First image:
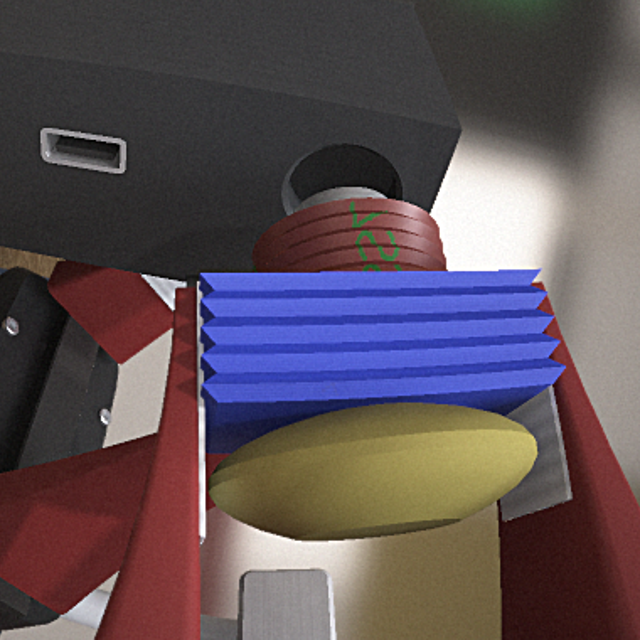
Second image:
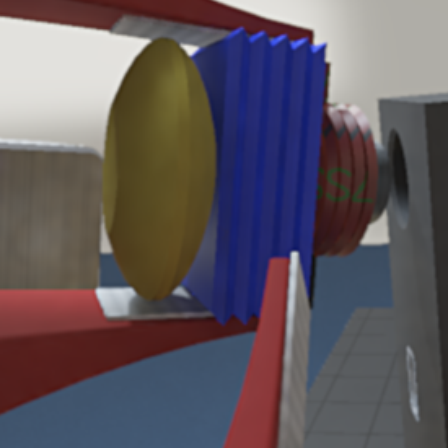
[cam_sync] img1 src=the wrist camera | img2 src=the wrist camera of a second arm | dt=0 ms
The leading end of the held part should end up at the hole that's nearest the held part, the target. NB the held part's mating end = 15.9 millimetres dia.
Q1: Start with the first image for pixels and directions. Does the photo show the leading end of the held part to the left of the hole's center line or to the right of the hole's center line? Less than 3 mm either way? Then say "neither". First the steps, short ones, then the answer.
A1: Tip at (341, 216), hole at (342, 196)
Gap along the axis ≈ 5.0 mm
Pushed straight in, it lands at (341, 196)
Its miss has a component of 1.2 px to the left
Scale that way ≈ 6.45 px/mm
Offset = 1.2 / 6.45 = 0.2 mm
=> neither
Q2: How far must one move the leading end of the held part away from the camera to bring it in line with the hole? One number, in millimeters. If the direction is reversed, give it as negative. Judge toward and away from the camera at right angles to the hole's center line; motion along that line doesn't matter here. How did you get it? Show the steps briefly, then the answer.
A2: The first image: tip at (341, 216), hole at (342, 196)
The second image: tip at (371, 182), hole at (397, 178)
Let g be the gap along the axis, d the offset away from the first image's camera, and s the offset to the right in the first image
s ≈ -0.2 mm
In the first image it looks 3.0 mm out along the axis: 0.58 g + 0.81 d = 3.0
In the second image it looks 4.9 mm out along the axis: 0.98 g - 0.19 d + 0.02 s = 4.9
Solving: g = 5.0 mm, d = 0.1 mm
=> -0.1
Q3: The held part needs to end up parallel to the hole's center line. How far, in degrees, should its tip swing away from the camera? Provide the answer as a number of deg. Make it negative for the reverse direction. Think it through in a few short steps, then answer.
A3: If it were straight, the held part would be seen about 38° from end-on
It's seen about 58° from end-on
Its rear end leans 58 - 38 = 20° further from the camera, so its tip points nearer to the camera
=> 20
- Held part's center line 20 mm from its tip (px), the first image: (359, 343)
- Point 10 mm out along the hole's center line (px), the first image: (343, 237)
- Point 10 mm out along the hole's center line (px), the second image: (344, 184)
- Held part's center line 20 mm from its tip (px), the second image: (267, 176)
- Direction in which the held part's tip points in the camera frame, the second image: [0.88, 0.04, 0.47]
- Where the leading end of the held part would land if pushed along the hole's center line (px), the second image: (397, 179)
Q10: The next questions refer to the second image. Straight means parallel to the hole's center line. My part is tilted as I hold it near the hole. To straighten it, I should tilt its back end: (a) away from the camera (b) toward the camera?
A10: a
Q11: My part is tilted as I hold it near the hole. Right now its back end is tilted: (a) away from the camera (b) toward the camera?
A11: b
